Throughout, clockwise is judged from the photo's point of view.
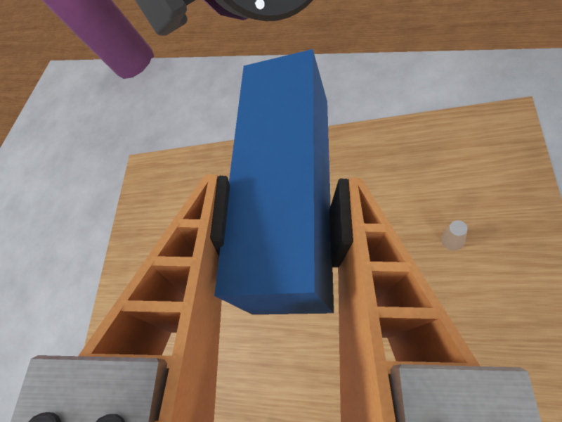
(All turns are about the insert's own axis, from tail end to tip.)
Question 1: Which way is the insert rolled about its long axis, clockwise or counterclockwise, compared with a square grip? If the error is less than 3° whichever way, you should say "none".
counterclockwise
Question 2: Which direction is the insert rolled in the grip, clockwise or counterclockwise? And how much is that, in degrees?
counterclockwise, 18°
